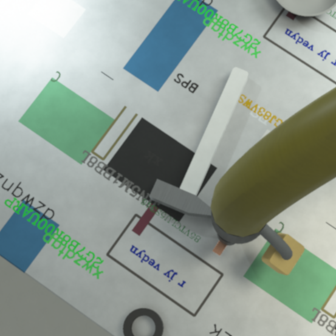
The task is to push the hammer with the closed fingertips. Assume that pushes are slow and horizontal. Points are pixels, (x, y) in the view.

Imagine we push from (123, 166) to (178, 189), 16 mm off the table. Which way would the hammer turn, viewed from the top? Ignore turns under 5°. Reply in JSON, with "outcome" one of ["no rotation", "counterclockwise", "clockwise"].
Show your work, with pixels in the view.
In the view, it goes mostly right.
The center of mass is at (185, 192).
The push's line passes through the center of mass.
Pushing right, through the center of mass, slides it with almost no turn.
Answer: {"outcome": "no rotation"}
